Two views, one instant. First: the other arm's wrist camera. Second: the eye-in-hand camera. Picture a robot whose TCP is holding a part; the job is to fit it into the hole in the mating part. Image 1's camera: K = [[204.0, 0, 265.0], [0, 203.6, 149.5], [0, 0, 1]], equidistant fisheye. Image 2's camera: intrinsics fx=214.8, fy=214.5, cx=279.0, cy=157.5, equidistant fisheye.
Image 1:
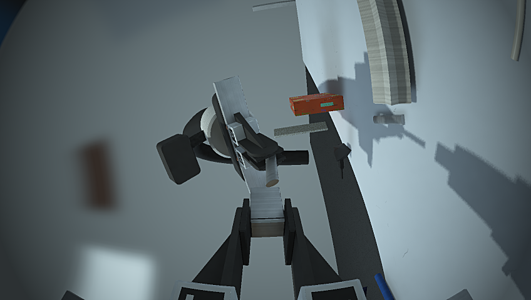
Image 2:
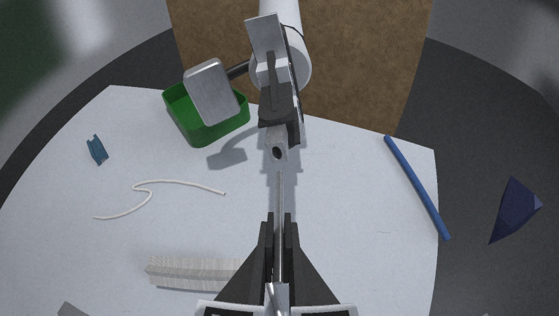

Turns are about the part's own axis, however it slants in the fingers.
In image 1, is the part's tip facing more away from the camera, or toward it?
Toward

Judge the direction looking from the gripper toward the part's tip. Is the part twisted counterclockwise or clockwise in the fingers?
Clockwise
